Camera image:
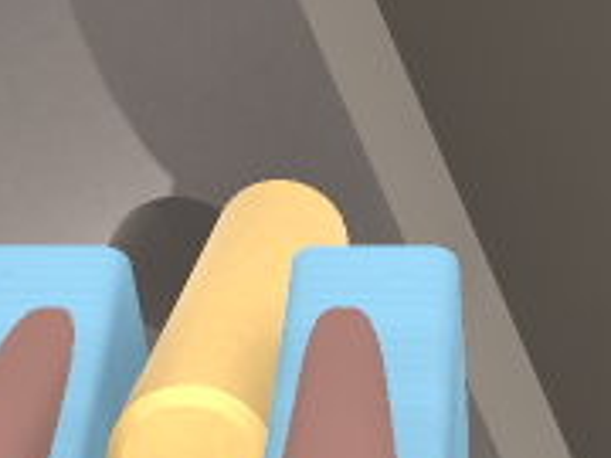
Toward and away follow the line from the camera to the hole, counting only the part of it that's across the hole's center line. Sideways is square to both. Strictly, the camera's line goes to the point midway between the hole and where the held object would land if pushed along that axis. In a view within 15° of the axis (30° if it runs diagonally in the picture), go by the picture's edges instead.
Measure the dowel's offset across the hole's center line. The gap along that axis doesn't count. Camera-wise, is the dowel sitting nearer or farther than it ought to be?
nearer

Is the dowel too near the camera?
Yes

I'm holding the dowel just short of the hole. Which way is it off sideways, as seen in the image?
Right.

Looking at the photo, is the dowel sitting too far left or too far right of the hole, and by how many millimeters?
Too far right, 6.4 mm

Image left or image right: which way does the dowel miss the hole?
Image right
